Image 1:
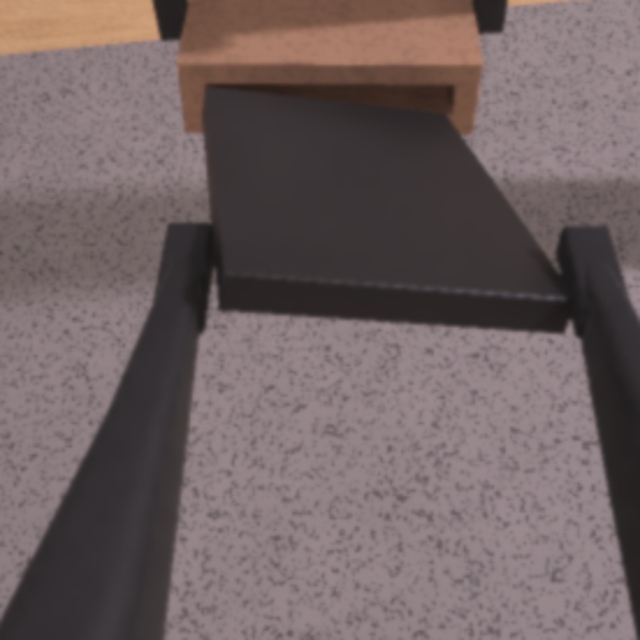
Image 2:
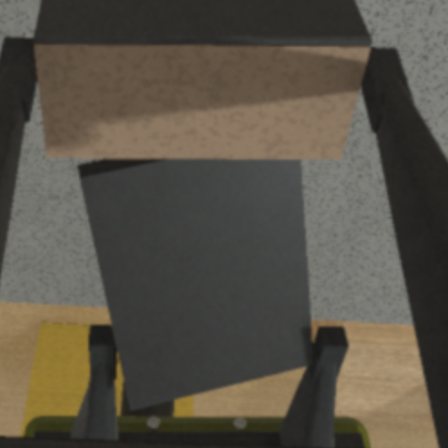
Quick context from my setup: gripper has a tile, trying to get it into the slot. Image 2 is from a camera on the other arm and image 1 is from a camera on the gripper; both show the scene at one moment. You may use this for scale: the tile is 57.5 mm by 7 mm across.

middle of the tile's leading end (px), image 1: (325, 114)
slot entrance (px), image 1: (328, 100)
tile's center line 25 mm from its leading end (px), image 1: (343, 157)
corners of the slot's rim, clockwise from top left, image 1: (204, 84), (454, 86), (450, 115), (207, 113)
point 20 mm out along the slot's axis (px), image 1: (328, 152)
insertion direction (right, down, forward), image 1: [0.03, -0.72, 0.69]
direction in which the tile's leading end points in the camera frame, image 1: [-0.12, -0.52, 0.85]
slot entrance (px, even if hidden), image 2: (191, 131)
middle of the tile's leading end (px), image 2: (187, 147)
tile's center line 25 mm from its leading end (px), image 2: (198, 225)
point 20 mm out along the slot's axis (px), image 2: (187, 184)
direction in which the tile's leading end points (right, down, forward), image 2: [-0.15, -0.90, -0.41]
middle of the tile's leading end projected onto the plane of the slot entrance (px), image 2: (188, 131)
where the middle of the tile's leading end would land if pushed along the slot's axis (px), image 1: (326, 99)
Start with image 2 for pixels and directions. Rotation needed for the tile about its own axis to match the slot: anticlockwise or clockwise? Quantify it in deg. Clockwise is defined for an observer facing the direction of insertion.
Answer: 11° anticlockwise
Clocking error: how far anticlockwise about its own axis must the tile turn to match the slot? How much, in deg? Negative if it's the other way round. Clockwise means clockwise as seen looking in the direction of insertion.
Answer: 11
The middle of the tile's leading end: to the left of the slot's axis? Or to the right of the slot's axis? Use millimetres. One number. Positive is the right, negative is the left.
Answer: -0.7
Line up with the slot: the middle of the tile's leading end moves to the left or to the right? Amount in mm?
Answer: 0.7 mm right
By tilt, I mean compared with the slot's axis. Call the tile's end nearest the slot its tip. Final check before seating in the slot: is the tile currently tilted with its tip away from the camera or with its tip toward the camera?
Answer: It is tilted with its tip 14° away from the camera.
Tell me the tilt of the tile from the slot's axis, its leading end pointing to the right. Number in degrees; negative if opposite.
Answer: -10
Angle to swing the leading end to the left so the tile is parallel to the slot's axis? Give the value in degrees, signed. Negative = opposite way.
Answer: -10
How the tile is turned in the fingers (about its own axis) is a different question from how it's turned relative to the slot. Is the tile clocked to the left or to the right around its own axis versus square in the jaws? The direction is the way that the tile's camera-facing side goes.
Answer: right
